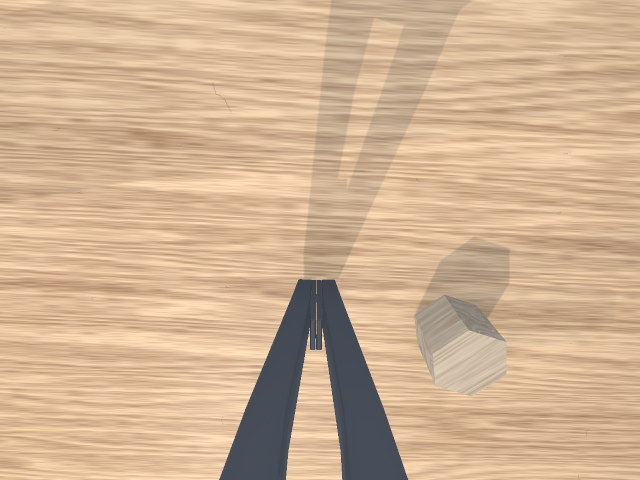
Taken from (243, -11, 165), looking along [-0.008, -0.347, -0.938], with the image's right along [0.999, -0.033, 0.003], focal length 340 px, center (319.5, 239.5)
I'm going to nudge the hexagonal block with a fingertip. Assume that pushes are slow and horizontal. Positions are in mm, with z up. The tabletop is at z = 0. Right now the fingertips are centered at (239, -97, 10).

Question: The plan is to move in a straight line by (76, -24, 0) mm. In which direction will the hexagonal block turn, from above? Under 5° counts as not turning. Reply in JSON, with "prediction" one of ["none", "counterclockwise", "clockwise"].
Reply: {"prediction": "clockwise"}

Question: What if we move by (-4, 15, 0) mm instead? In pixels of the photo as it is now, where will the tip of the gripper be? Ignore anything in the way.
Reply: (307, 266)

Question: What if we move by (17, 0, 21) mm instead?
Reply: (353, 313)
